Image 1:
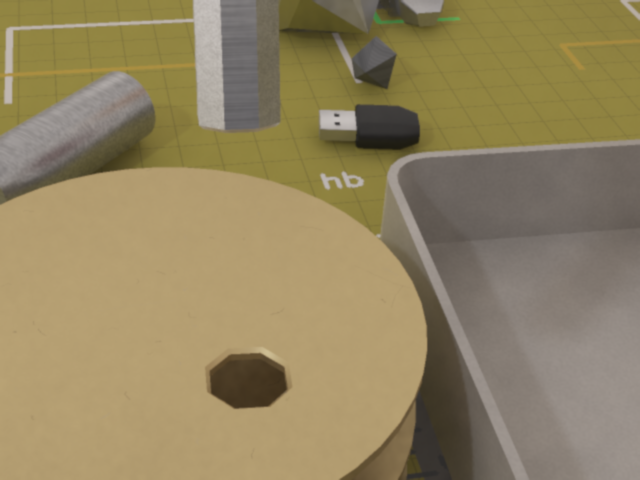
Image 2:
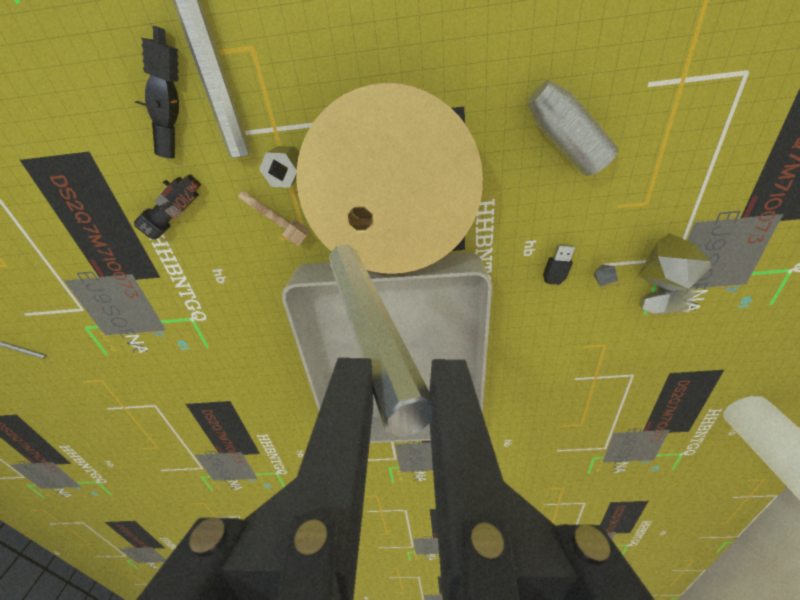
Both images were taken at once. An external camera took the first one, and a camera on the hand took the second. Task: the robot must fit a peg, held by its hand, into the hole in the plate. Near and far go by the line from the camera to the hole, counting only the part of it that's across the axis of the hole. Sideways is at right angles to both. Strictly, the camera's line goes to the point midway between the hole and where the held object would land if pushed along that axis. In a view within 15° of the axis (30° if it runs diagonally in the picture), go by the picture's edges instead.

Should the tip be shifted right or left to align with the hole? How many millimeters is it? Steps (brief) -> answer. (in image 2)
Tip at (343, 257), hole at (360, 219)
Gap along the axis ≈ 57.8 mm
Pushed straight in, it lands at (357, 215)
Its miss has a component of 3.6 px left
Scale that way ≈ 1.65 px/mm
Offset = 3.6 / 1.65 = 2.2 mm
So: Right, 2.2 mm
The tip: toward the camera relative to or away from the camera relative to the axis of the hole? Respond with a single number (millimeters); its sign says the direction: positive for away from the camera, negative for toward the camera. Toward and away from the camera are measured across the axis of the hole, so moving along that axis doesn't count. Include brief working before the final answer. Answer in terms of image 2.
Image 2: tip at (343, 257), hole at (360, 219)
Image 1: tip at (238, 124), hole at (248, 376)
Let g be the gap along the axis, d the offset away from image 2's camera, and s the offset to the right in image 2
s ≈ -2.2 mm
In image 2 it looks 19.1 mm out along the axis: 0.36 g + 0.93 d + 0.01 s = 19.1
In image 1 it looks 39.9 mm out along the axis: 0.71 g - 0.2 d + 0.68 s = 39.9
Solving: g = 57.8 mm, d = -1.8 mm
So: -1.8
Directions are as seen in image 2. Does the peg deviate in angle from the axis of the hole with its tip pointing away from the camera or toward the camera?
Away
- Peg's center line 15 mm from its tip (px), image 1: (236, 29)
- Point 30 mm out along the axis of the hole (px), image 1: (251, 255)
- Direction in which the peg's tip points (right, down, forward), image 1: [0.01, 0.95, 0.32]
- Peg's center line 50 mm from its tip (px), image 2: (367, 313)
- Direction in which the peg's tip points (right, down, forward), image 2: [-0.30, -0.50, 0.81]
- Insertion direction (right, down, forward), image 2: [0.01, -0.55, 0.84]
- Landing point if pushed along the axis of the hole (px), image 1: (235, 382)
